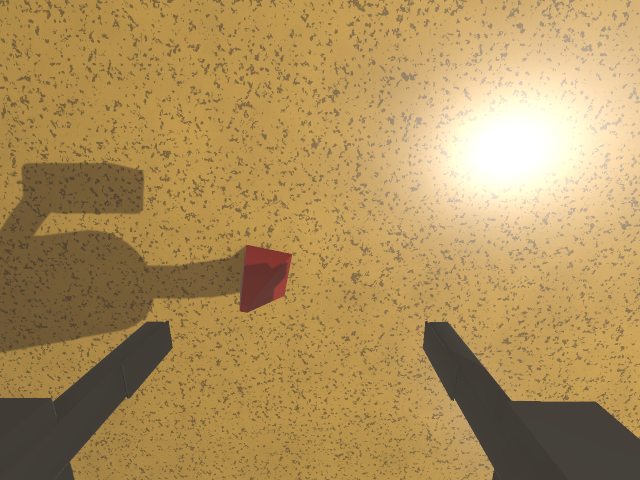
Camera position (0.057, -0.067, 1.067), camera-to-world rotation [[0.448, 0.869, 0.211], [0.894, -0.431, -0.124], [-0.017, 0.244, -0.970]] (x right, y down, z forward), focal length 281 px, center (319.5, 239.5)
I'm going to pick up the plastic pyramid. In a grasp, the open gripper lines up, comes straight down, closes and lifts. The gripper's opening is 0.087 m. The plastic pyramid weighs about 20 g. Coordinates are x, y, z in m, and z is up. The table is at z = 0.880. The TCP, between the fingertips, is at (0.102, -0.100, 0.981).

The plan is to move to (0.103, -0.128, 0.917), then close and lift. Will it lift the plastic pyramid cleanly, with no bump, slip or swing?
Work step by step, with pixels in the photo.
Open fingertips: (191, 290) and (341, 290)
Their height above the table: 0.037 m
Way in: clear.
The fingers overlap it by 0.019 m from their tips.
Width at the pads: 0.014 m
Once gripped, the pads press on it about 15° from head-on.
Weight: about 20 g
Center of mass: (260, 279), 0.001 m horizontally from the middle of where it's gripped
The pads can hold that.
Answer: Yes
